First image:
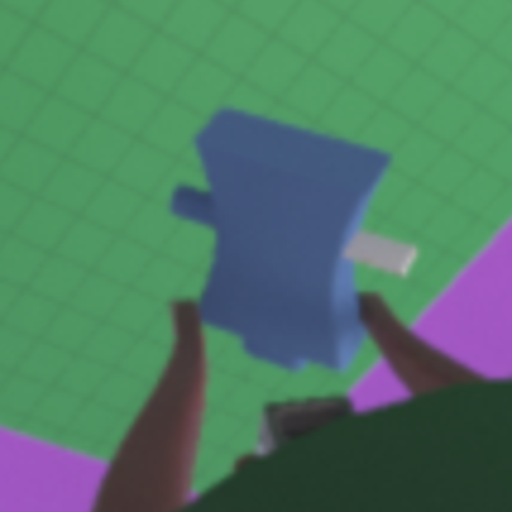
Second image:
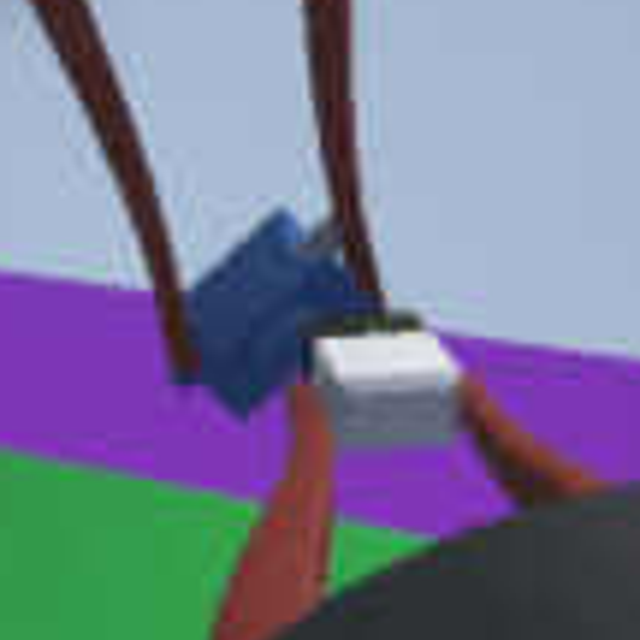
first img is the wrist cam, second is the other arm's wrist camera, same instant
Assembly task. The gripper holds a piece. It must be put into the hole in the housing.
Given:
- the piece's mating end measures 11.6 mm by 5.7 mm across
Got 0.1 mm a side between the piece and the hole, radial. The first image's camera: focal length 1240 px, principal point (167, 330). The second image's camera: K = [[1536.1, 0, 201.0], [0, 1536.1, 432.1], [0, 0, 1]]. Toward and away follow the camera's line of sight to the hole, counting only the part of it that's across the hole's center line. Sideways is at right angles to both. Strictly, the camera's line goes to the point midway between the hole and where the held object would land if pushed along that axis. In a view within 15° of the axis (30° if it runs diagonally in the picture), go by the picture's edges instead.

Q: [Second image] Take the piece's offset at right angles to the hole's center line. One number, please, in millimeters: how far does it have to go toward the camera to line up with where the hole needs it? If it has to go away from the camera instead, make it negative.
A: +1.4 mm
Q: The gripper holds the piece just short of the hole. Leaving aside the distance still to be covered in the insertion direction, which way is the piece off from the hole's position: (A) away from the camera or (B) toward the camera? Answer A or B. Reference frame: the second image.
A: A
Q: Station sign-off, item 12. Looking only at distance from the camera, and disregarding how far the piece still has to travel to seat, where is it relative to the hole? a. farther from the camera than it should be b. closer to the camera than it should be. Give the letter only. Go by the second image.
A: a
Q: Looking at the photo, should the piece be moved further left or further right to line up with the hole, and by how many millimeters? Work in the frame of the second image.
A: Further right, 8.2 mm
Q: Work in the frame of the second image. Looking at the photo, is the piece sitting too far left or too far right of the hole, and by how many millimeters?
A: Too far left, 8.2 mm
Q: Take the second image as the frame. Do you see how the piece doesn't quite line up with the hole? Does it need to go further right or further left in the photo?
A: It needs to go further right.
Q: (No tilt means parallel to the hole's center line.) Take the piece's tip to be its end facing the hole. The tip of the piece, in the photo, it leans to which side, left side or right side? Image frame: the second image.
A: right
